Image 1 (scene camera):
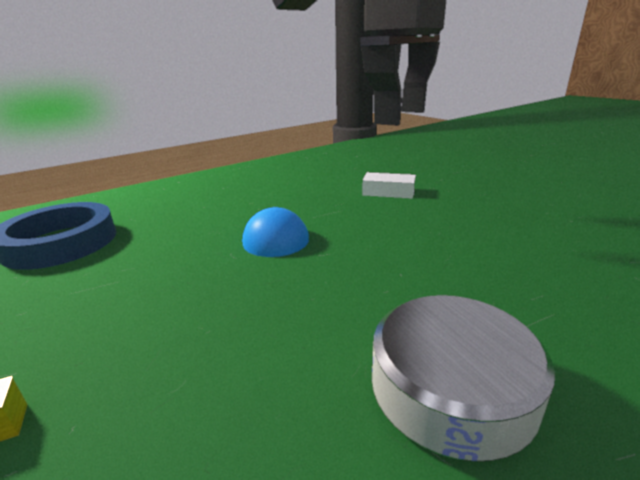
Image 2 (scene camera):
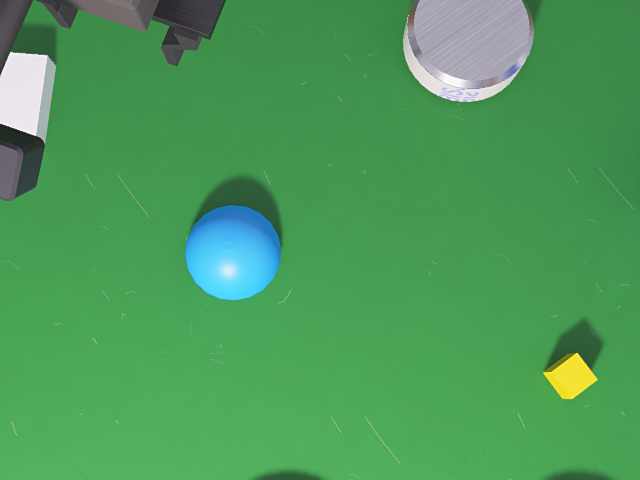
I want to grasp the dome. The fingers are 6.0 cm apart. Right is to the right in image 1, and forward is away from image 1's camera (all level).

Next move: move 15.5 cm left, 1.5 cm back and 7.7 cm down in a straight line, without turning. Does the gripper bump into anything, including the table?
No
